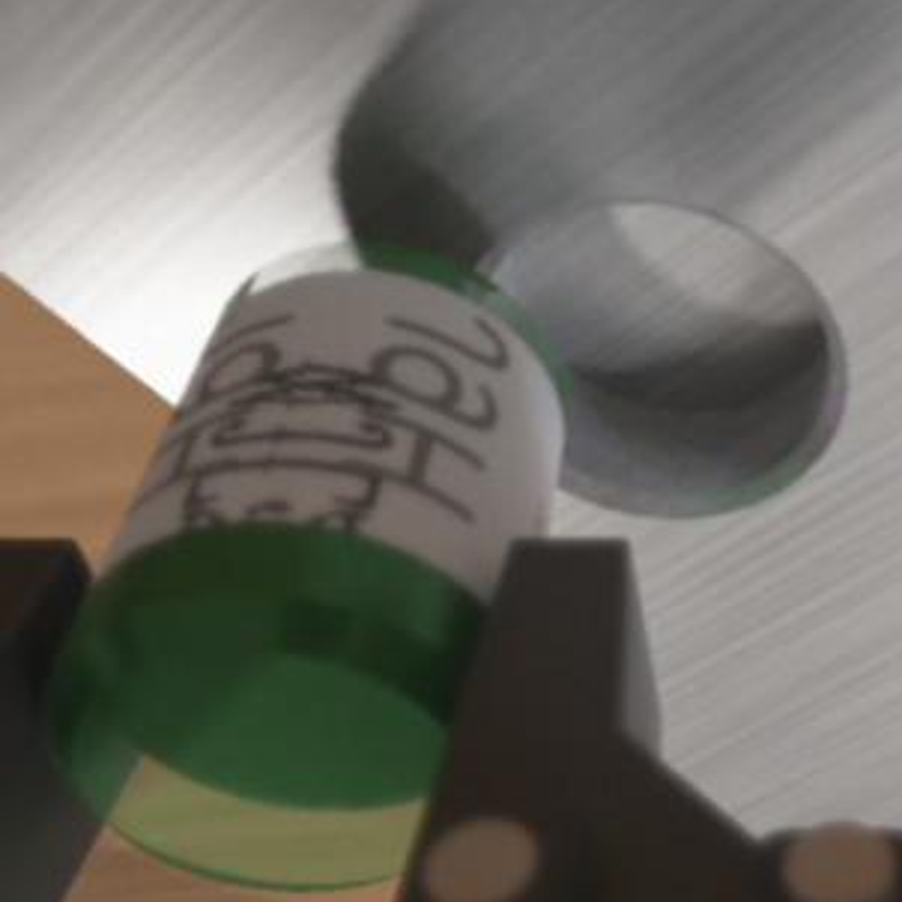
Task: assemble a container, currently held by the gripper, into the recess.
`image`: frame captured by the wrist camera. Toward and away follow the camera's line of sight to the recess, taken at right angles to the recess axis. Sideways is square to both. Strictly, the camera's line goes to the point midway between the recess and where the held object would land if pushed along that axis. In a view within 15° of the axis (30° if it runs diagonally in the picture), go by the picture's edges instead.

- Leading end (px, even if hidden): (397, 373)
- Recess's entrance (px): (653, 371)
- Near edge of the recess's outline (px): (714, 231)
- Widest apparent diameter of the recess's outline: 360 px
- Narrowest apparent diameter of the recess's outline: 284 px
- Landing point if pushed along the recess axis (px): (423, 318)
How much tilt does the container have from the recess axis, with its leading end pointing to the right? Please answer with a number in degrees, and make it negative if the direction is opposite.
-5
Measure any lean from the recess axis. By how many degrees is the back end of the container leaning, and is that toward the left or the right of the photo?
5°, toward the right.
